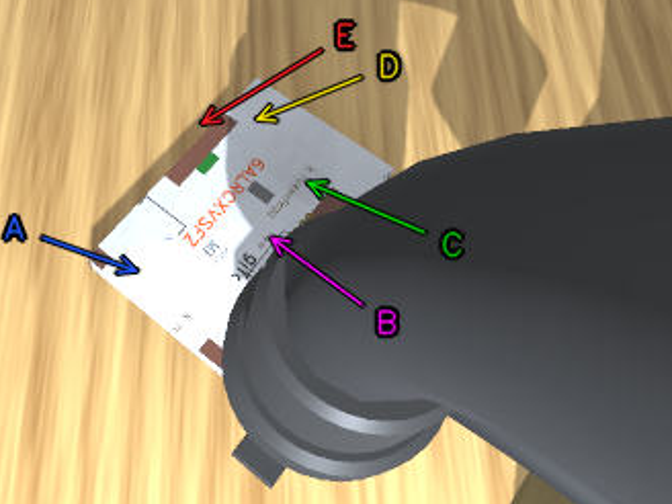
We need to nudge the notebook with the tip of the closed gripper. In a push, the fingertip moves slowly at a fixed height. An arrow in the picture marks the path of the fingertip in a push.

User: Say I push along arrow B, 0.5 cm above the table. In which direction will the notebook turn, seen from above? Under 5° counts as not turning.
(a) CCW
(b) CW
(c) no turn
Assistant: c
